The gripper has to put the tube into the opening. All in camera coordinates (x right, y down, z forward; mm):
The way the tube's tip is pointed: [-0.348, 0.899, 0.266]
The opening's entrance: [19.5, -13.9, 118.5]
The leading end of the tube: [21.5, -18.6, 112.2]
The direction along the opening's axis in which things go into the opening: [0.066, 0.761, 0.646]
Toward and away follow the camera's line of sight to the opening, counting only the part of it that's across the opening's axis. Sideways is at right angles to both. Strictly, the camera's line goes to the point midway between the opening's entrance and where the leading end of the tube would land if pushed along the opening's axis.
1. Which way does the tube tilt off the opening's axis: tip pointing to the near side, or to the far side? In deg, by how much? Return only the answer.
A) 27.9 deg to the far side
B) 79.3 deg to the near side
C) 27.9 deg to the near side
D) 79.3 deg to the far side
C
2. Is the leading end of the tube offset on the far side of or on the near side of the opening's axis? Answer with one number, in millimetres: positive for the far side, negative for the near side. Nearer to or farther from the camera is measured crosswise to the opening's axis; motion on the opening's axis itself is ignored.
-1.3
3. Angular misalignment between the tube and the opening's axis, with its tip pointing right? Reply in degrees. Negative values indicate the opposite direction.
-19.7
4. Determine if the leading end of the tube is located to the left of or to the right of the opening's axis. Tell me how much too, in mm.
2.7 mm right
